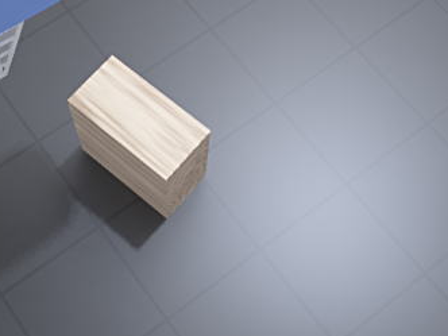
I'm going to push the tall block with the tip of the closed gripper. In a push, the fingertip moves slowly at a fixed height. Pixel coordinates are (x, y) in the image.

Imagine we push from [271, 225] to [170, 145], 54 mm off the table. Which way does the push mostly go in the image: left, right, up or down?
left

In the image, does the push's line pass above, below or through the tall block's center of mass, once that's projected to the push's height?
Through it

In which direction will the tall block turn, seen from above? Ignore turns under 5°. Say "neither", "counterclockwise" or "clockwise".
neither
